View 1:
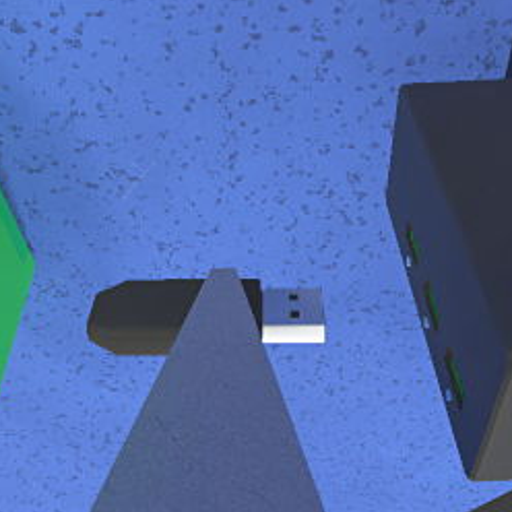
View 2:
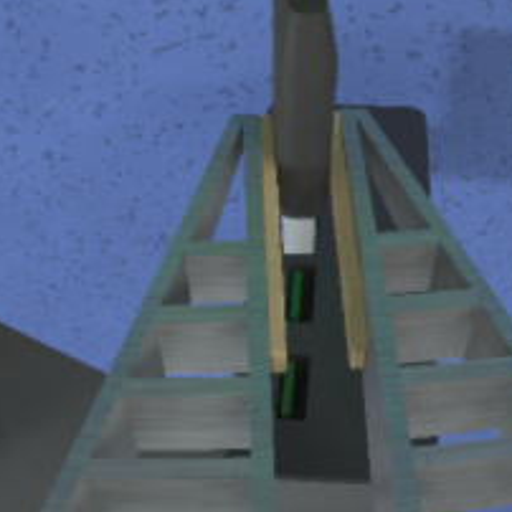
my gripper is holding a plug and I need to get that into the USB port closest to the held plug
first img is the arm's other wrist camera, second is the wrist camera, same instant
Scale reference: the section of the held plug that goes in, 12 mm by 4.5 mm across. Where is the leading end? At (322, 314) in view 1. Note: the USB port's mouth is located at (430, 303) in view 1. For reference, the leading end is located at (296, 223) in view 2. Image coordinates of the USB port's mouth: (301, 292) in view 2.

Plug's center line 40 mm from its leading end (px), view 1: (119, 316)
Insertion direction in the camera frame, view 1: [1.00, -0.05, 0.00]
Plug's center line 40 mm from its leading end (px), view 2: (304, 18)
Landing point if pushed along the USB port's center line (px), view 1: (431, 309)
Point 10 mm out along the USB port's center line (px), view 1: (379, 305)
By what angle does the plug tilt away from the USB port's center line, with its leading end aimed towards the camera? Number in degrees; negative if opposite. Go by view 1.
1
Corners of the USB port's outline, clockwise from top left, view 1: (425, 273), (440, 317), (436, 335), (422, 290)
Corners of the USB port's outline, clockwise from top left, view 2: (289, 263), (316, 264), (312, 323), (284, 321)
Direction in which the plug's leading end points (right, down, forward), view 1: [1.00, -0.01, -0.02]
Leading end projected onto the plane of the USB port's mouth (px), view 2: (295, 295)
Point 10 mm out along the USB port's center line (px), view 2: (302, 260)
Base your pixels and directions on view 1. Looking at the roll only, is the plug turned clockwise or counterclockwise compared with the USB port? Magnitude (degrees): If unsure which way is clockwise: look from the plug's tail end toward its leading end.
Counterclockwise, 7°
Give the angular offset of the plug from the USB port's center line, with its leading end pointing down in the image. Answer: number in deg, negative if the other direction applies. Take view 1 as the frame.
2
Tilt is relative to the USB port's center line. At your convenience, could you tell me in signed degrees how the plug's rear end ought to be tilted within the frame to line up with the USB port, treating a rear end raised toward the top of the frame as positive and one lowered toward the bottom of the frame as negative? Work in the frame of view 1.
-2°
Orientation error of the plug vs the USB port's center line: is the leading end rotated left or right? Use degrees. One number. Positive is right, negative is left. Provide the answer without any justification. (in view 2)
-1
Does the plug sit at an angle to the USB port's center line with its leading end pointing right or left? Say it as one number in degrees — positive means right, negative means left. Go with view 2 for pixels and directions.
-1
